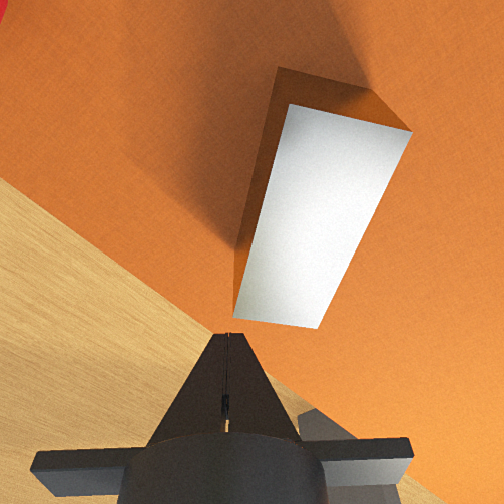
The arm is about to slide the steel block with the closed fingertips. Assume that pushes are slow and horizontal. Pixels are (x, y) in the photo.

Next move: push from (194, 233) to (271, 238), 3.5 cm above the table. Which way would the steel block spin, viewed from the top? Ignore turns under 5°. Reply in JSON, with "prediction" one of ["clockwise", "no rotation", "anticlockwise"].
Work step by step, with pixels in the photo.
In the photo, it goes mostly right.
The center of mass is at (299, 209).
The push's line passes below the center of mass.
Pushing right, below the center of mass, turns it counterclockwise.
Answer: {"prediction": "anticlockwise"}
